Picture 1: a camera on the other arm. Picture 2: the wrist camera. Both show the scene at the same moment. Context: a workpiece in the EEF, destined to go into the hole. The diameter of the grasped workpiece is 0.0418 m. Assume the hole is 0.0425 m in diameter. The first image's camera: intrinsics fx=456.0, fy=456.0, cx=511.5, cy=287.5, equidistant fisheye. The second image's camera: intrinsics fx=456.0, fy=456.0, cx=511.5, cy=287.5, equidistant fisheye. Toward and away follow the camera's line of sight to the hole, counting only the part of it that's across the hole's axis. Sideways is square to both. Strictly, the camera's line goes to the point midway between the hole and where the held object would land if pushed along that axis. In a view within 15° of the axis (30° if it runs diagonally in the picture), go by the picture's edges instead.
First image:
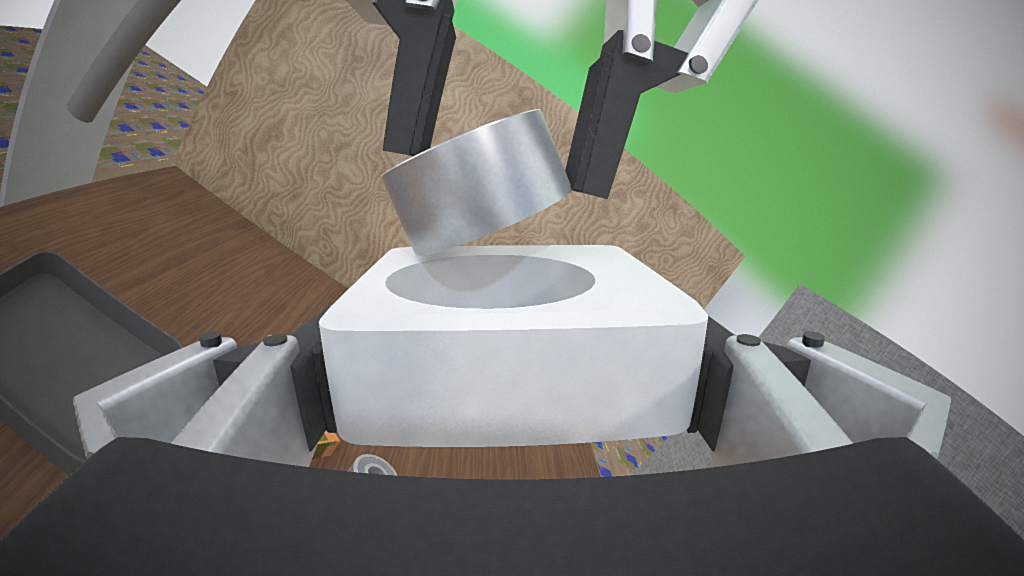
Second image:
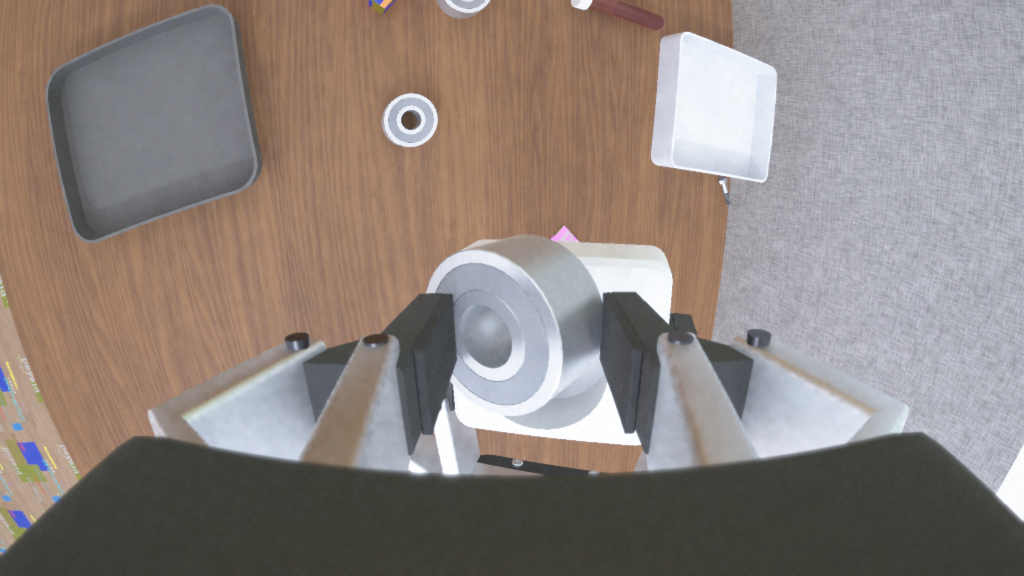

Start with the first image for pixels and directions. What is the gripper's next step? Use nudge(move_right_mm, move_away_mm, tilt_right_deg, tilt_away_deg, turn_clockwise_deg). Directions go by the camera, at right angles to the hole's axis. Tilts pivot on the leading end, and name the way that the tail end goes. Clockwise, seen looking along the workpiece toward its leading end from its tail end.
nudge(-0.6, -22.5, 22, 1, 0)
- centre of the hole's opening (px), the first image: [490, 275]
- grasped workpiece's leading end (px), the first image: [492, 218]
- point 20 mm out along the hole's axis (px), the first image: [489, 176]
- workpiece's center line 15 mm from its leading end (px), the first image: [468, 162]
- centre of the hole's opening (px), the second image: [538, 371]
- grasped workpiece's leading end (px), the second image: [534, 311]
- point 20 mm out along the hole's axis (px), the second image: [523, 405]
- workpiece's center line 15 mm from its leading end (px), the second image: [499, 329]
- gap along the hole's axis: 0.88 cm
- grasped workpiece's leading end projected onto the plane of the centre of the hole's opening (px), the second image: [540, 301]
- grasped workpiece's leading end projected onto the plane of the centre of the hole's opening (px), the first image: [492, 253]
